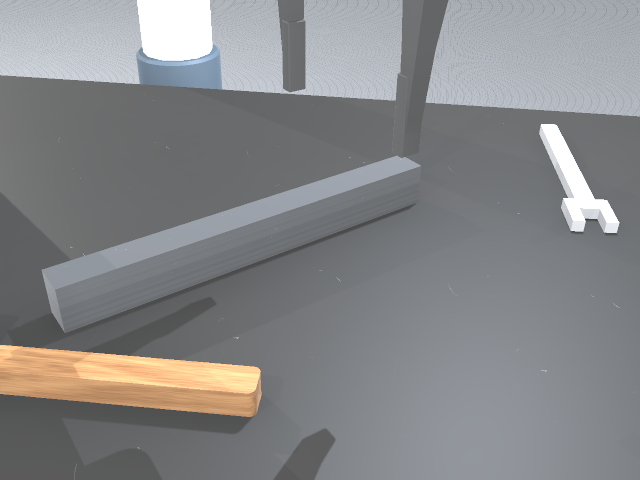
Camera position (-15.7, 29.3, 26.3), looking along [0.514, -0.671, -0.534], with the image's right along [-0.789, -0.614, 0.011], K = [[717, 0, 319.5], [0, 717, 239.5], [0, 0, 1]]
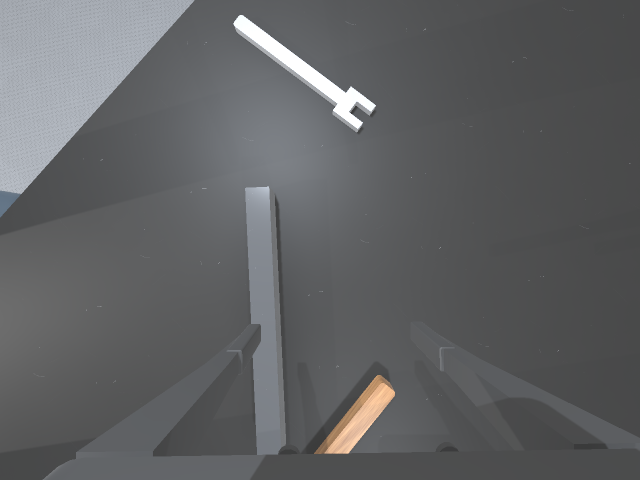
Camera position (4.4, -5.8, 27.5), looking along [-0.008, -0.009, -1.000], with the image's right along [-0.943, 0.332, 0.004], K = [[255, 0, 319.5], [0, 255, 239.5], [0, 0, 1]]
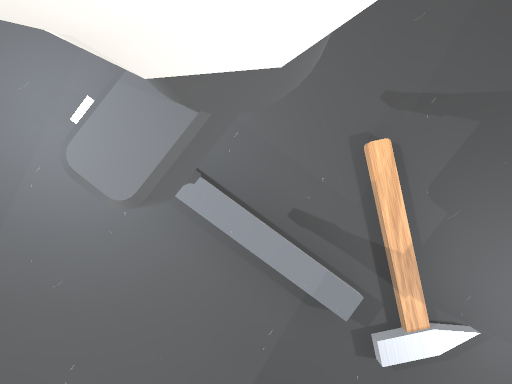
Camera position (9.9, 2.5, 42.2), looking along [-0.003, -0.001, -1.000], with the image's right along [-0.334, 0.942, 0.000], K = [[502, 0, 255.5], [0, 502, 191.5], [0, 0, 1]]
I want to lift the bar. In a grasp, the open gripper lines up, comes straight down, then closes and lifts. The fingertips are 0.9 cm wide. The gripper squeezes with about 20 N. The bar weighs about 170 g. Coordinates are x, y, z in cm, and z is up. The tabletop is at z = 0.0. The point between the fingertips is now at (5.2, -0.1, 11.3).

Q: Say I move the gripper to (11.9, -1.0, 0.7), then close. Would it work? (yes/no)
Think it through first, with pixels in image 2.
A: Open fingertips: (221, 310) and (311, 308)
Their height above the table: 0.7 cm
Way in: clear.
The fingers overlap it by 2.4 cm from their tips.
Width at the pads: 2.2 cm
Once gripped, the pads press on it head-on.
Weight: about 170 g
Center of mass: (266, 321), 1.0 cm horizontally from the middle of where it's gripped
The pads can hold that.
Answer: yes
